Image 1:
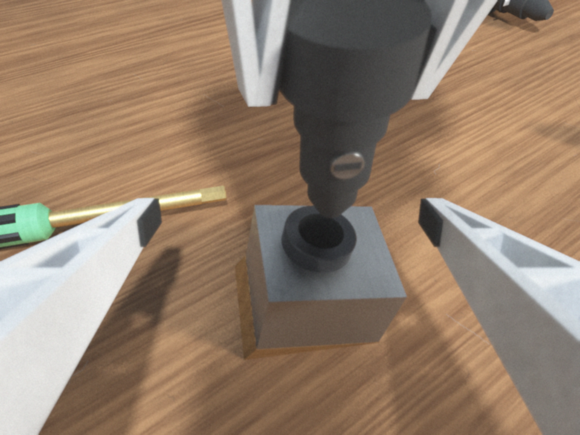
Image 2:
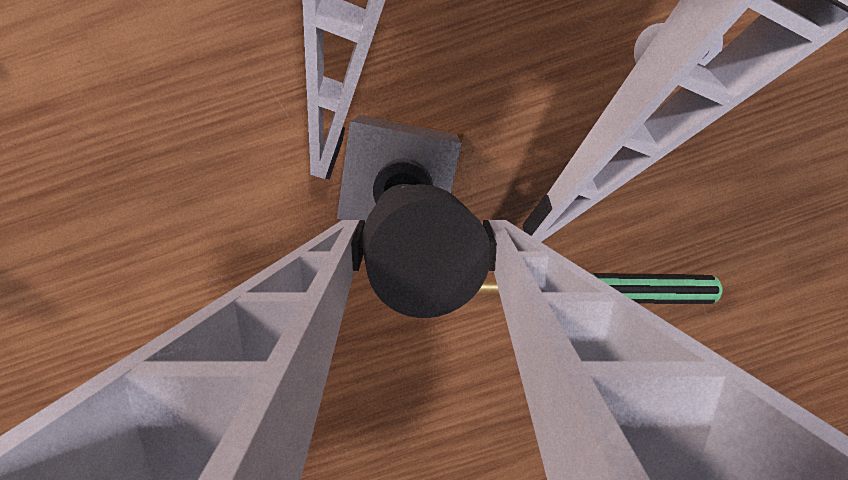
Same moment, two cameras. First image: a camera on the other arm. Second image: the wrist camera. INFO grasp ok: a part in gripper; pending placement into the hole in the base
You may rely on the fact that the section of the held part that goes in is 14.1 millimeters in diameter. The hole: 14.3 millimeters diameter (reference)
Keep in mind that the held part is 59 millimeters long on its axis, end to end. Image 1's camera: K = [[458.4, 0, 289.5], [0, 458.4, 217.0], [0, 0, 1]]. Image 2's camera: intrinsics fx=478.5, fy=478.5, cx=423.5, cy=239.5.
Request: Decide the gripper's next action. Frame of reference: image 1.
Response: Swing the part's back end 8 degrees right and 7 degrees away from the camera, pivoting on its leading end. Move the part 2.1 mm toward the camera. Then push it straight in.
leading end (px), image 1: [330, 208]
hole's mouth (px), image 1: [321, 230]
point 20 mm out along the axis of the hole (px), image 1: [337, 181]
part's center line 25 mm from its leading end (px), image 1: [337, 143]
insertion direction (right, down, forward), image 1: [-0.18, 0.69, 0.70]
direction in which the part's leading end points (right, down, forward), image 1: [-0.01, 0.65, 0.76]
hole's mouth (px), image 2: [403, 191]
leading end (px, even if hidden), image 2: [397, 201]
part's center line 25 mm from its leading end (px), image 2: [408, 220]
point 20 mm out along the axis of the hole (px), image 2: [400, 206]
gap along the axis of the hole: 7.8 mm
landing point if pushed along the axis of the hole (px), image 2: [398, 195]
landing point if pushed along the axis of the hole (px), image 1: [324, 226]

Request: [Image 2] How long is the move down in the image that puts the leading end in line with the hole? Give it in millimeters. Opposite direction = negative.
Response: -1.4

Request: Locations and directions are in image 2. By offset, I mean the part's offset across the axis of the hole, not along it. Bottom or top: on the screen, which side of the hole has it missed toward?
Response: bottom
